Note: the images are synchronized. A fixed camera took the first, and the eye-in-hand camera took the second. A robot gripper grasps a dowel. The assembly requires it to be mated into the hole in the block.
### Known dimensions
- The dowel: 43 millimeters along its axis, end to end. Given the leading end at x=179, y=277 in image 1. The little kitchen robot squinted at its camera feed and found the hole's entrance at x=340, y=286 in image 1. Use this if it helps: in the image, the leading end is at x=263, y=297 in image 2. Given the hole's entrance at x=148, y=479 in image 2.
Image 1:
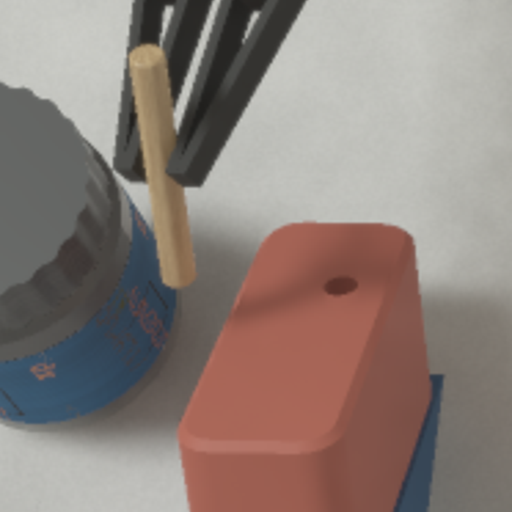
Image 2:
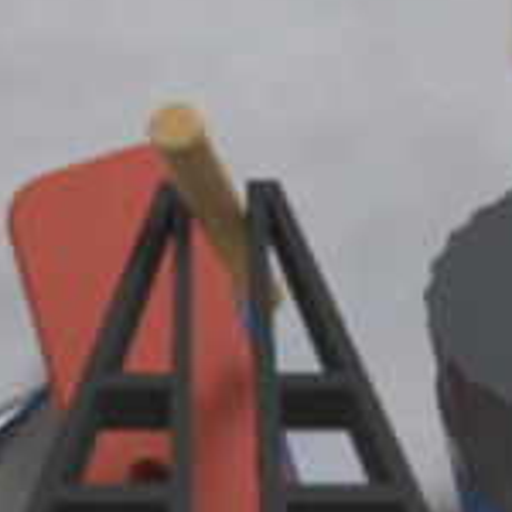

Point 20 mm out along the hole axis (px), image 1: x=326, y=174
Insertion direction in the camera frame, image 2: [0.12, 0.28, 0.95]
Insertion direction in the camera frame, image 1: [0.00, 0.87, 0.48]
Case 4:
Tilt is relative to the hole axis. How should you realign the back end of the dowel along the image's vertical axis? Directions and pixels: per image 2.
Tilt it down
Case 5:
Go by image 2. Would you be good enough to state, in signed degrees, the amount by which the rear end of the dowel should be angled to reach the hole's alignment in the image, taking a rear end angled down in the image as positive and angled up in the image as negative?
+9°
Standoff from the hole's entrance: 10.4 mm
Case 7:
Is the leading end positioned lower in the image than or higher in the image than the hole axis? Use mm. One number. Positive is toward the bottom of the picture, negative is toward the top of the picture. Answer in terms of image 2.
-19.3
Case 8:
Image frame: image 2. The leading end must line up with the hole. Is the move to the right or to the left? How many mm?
Left, 14.6 mm
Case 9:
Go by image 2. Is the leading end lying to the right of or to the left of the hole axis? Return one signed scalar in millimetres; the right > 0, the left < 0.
14.6
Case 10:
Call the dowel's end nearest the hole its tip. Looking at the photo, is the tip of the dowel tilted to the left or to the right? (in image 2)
To the right.
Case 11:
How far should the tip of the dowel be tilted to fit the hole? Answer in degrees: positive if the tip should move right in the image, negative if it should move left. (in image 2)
-7°
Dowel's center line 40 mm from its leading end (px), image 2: x=180, y=138
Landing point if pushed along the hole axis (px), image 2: x=269, y=316
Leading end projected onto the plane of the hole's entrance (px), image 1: x=188, y=336
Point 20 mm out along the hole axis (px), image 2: x=121, y=458
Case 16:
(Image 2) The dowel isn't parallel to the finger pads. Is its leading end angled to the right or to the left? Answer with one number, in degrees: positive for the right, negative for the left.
13
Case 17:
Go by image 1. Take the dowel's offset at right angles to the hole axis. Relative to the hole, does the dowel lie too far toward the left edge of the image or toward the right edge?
It lies too far toward the left edge.
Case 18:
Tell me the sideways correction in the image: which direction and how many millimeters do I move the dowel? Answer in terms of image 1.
Right, 23.0 mm
